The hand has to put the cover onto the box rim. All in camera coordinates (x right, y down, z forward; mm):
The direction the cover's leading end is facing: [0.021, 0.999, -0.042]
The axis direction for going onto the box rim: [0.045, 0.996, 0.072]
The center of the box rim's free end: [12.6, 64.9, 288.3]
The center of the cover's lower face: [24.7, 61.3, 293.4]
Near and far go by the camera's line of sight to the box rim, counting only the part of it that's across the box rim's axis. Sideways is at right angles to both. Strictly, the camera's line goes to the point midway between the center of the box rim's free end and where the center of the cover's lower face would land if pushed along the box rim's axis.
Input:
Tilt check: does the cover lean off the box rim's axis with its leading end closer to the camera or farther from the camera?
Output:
closer
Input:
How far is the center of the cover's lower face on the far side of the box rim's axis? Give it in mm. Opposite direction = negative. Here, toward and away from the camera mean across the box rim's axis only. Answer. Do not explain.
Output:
6
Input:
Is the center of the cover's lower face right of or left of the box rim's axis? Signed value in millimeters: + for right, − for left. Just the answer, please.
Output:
12
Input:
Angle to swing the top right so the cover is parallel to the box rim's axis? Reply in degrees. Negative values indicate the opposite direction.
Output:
-1
